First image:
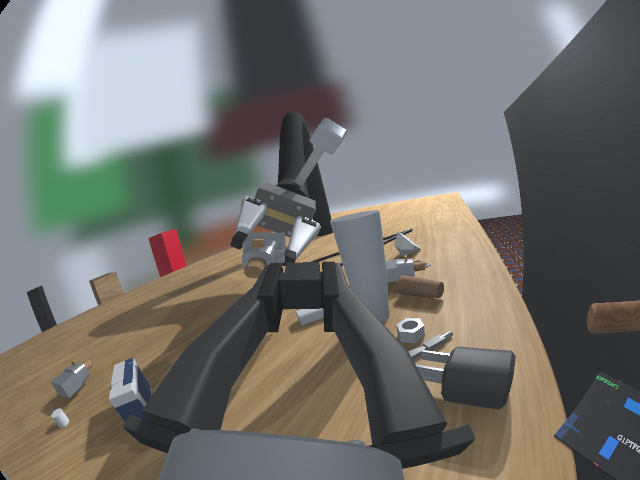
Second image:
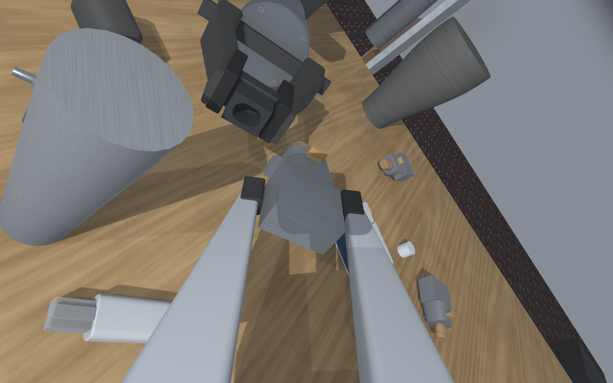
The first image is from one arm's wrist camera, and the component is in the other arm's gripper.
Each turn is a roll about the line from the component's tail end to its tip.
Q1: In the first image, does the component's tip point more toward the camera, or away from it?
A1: toward
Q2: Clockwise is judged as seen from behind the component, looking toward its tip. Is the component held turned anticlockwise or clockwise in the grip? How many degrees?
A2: 21 deg clockwise
